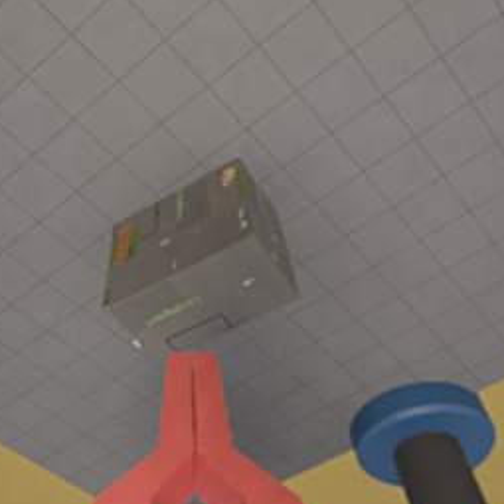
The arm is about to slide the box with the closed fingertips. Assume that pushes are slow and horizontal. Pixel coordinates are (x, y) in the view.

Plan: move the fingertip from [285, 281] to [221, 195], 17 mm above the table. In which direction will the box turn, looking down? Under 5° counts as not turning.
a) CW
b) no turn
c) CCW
c
